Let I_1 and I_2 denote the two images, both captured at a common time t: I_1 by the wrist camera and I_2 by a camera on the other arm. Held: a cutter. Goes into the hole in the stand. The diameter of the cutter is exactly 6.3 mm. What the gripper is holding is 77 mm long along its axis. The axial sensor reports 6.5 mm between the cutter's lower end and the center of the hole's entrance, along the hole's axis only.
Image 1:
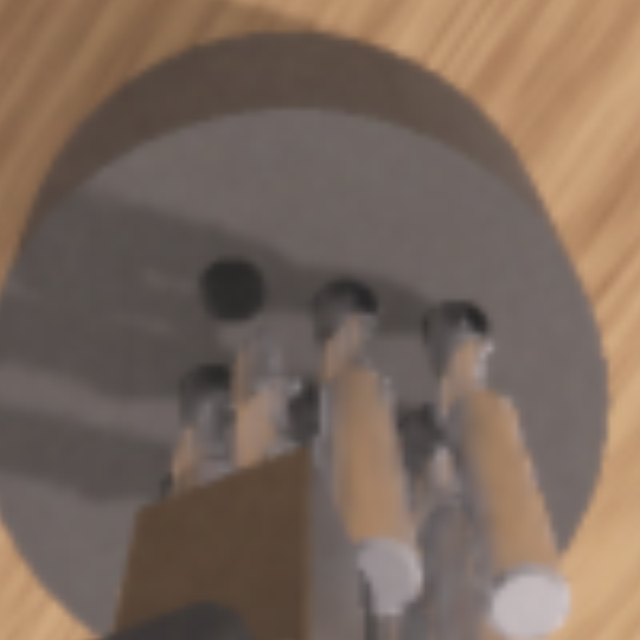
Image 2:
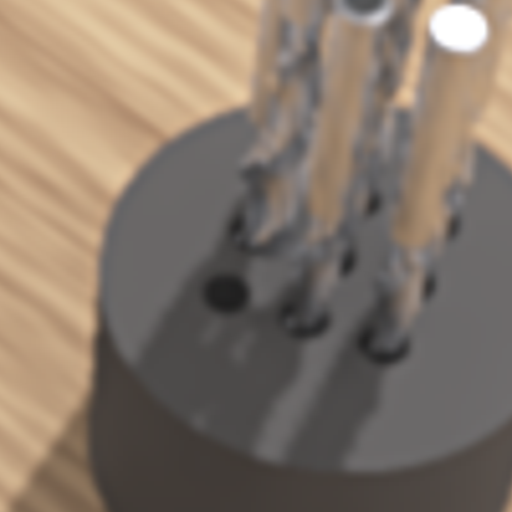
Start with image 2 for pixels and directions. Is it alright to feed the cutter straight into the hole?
No. Move the cutter 4.8 mm to the left and 2.9 mm nearer to the camera. Then push it straight in.
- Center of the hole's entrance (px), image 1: (232,291)
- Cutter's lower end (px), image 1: (264,361)
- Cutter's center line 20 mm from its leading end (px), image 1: (269,442)
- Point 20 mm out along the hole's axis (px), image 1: (230,364)
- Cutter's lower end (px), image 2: (270,249)
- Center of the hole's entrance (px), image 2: (226,293)
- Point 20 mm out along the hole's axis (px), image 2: (240,193)
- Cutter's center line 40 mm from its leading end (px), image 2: (304,23)
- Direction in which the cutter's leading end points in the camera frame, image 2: [0.00, 0.48, 0.88]
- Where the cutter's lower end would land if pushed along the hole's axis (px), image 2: (265,281)
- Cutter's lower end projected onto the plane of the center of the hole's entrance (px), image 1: (264,337)
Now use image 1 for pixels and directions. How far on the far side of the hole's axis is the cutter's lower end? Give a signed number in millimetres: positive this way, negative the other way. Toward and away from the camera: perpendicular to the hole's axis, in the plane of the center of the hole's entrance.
4.7
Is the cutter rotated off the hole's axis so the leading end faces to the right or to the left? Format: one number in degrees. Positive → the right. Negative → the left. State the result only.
-1.0
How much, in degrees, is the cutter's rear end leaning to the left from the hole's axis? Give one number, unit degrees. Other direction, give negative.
-1.0
